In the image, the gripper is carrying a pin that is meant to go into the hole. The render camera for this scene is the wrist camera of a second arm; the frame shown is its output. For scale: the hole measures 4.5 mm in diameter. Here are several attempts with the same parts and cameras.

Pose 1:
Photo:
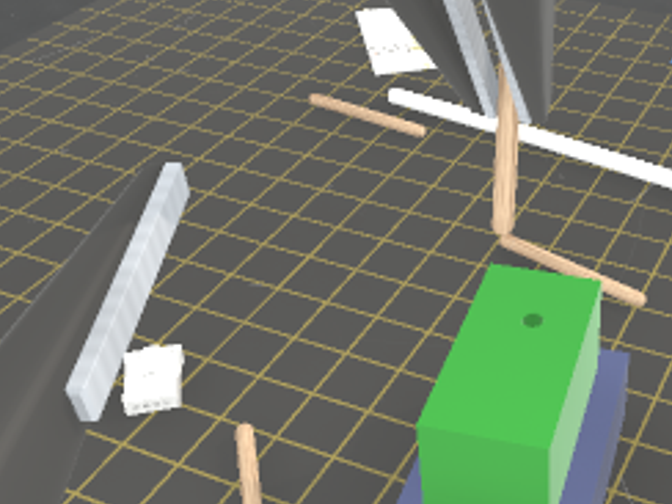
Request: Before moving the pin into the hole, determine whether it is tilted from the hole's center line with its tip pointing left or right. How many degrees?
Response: 3° left

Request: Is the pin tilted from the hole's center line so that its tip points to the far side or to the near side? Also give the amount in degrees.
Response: 2° to the far side

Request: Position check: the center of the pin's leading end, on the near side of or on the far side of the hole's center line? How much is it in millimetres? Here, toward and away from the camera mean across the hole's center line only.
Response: 1 mm to the near side

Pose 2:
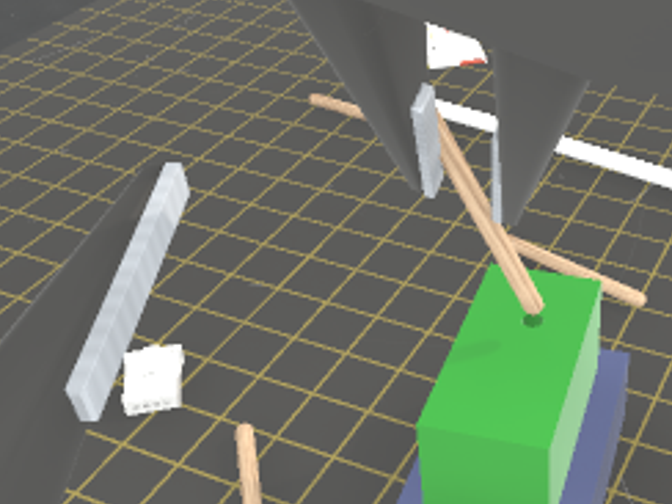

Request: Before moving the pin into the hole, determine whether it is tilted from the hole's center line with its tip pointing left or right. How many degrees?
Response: 24° right

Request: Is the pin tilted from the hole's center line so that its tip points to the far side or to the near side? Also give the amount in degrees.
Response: 2° to the near side

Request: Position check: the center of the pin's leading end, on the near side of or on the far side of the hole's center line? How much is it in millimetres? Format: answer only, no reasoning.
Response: 4 mm to the near side

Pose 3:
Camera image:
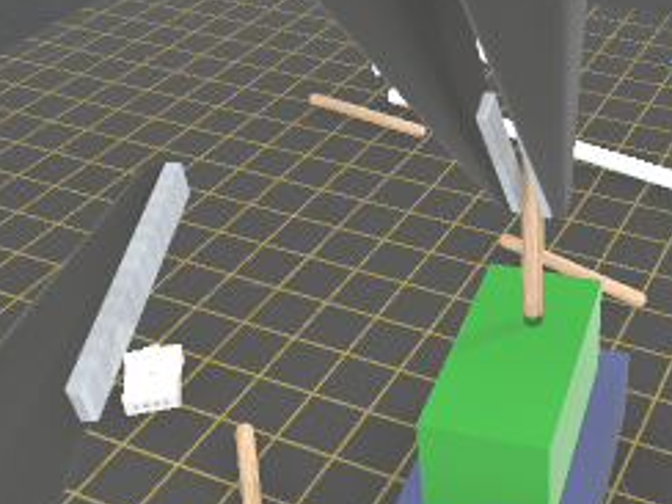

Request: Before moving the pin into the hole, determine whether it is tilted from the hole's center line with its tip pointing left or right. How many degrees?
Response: 0°

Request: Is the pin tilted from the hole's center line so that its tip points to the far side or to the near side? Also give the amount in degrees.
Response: 0°

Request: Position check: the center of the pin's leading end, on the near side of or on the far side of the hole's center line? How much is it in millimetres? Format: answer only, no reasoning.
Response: 0 mm

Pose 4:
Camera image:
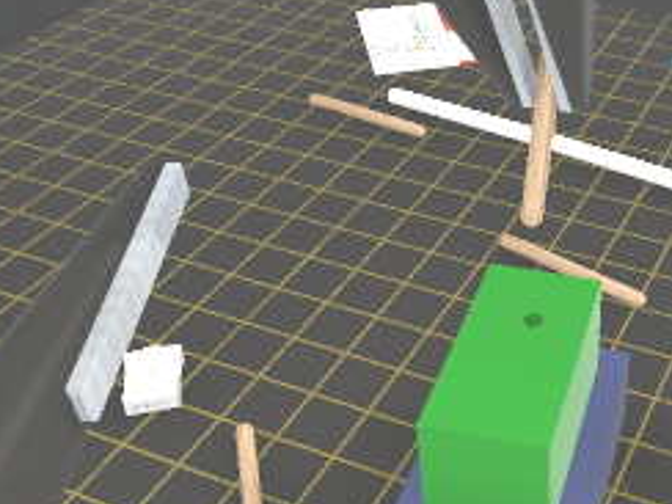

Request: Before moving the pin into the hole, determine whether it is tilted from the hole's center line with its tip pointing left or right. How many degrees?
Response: 6° left

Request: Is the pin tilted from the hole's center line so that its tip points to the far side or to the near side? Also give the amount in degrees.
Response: 0°

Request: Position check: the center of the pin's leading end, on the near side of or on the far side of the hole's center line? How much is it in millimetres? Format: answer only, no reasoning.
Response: 2 mm to the near side

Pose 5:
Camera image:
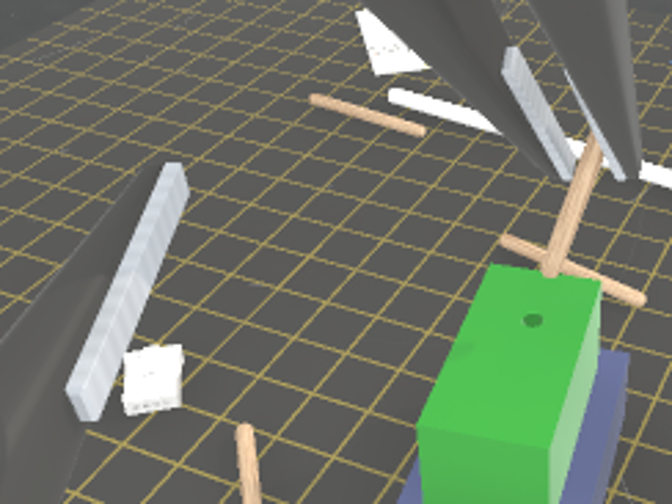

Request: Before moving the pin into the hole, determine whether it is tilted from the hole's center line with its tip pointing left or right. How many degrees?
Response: 15° left

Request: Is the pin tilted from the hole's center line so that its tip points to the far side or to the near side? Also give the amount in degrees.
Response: 5° to the far side

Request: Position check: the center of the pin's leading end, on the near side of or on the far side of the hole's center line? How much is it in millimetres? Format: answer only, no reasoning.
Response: 0 mm

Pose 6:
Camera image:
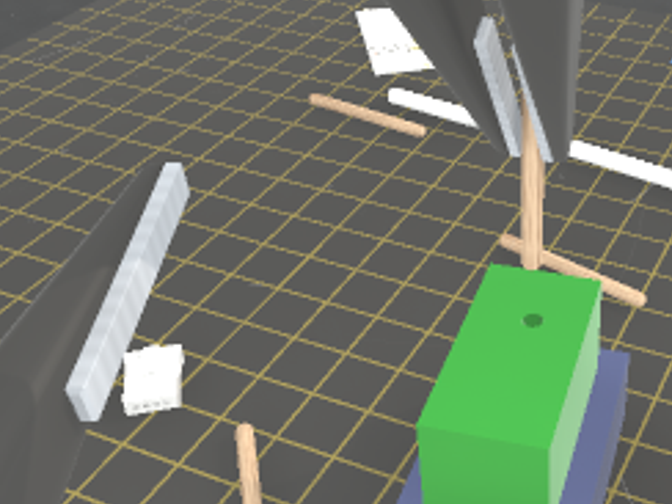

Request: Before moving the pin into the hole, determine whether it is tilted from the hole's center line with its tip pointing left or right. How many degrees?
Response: 0°

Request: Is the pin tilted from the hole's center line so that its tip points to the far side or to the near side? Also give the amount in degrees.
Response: 0°

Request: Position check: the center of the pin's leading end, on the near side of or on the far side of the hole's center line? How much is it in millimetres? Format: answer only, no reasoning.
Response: 1 mm to the near side
